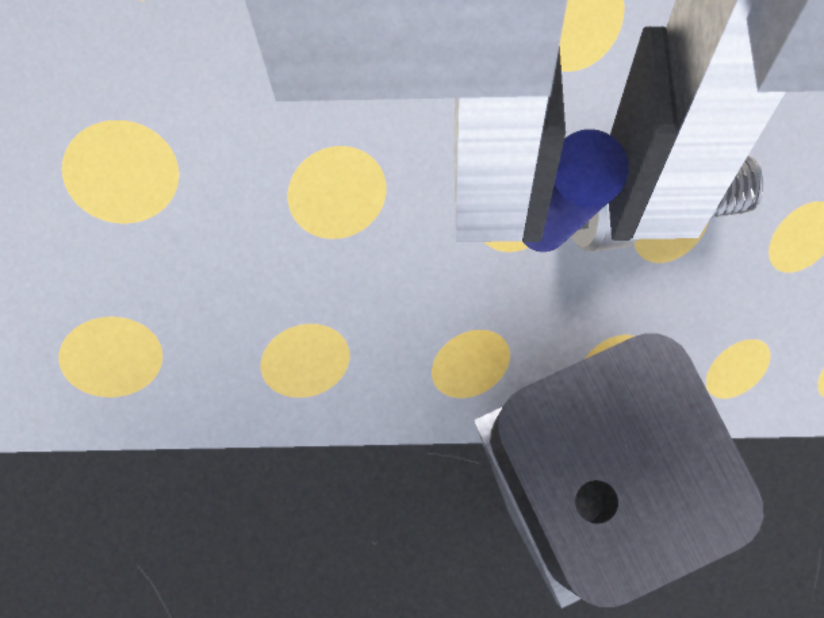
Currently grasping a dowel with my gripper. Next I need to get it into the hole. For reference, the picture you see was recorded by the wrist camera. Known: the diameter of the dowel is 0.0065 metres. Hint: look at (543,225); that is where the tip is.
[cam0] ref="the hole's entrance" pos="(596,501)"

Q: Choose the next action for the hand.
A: Swing the dowel's rear end 10.1 degrees up in the image, pivoting on its tip. Shift the dowel 12 mm right and 33 mm down in the image. Then slide it straight in.
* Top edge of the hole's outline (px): (596,480)
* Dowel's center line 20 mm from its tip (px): (565,198)
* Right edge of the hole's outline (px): (618,501)
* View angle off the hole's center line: 9.5 degrees
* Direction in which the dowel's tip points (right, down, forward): [0.01, -0.01, 1.00]

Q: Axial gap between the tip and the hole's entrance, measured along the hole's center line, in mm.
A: Hard to tell when looking along the axis: roughly 32 to 48 mm. A side view would help.
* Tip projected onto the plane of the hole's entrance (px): (517,301)
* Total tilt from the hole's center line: 10.1 degrees
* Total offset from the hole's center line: 36 mm
